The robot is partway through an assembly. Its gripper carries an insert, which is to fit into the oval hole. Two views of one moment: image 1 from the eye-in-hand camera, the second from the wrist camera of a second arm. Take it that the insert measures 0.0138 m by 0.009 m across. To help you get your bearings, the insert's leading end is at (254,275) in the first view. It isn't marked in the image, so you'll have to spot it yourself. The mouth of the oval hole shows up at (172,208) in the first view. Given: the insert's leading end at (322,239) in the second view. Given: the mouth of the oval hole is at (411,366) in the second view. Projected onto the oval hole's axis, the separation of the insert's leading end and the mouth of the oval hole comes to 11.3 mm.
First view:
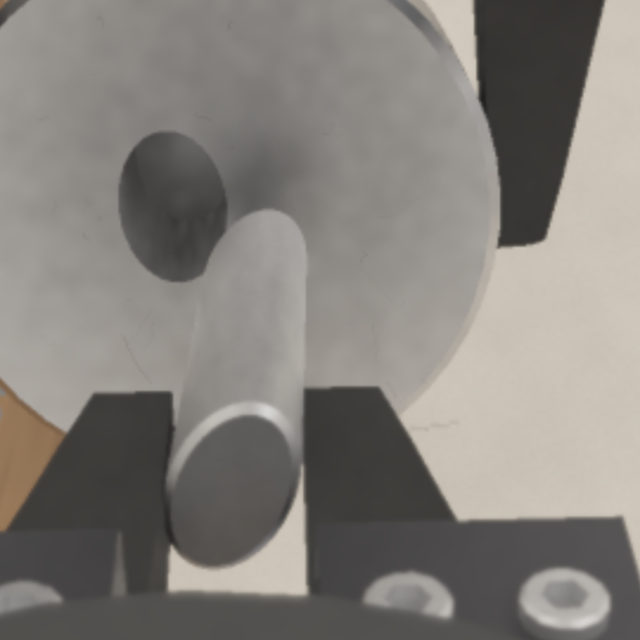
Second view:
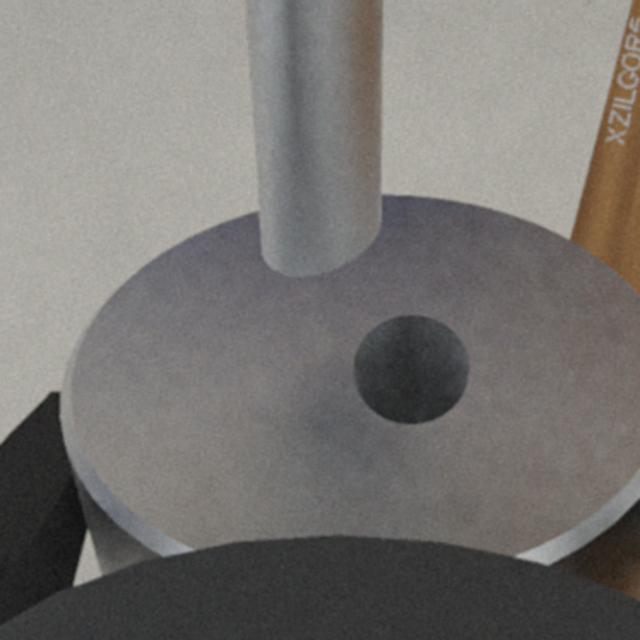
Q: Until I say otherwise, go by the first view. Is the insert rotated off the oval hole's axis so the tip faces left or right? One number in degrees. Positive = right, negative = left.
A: 1.2

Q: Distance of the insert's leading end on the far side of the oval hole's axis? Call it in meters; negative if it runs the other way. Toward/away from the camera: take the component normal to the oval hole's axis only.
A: 0.0021

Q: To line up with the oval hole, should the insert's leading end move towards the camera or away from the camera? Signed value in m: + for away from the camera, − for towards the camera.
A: -0.0021

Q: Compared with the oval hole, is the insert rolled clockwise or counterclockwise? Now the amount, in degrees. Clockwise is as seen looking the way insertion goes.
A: Clockwise, 26.8°

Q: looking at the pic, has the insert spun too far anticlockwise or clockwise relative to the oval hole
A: clockwise

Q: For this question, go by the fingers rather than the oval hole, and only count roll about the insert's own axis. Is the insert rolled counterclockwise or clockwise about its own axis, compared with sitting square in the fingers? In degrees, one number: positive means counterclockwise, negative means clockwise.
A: -22.7

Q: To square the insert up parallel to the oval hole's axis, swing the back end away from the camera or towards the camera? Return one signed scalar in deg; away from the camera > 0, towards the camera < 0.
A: -2.0

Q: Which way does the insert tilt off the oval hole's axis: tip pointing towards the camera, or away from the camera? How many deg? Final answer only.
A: Towards, 2.0°
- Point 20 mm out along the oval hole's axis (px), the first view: (159,273)
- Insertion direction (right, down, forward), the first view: [-0.01, -0.39, 0.92]
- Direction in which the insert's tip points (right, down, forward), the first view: [0.02, -0.42, 0.91]
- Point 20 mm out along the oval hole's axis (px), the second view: (410,177)
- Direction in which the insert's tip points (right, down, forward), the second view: [-0.03, 0.76, 0.65]
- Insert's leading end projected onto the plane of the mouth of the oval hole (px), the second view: (329,339)
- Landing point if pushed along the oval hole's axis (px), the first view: (255,239)

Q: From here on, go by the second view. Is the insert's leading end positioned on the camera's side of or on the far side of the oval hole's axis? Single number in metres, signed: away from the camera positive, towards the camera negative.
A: 0.0043

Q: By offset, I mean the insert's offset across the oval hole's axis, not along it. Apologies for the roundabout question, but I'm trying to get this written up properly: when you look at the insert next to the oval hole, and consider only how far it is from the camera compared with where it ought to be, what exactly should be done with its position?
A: Move it closer to the camera
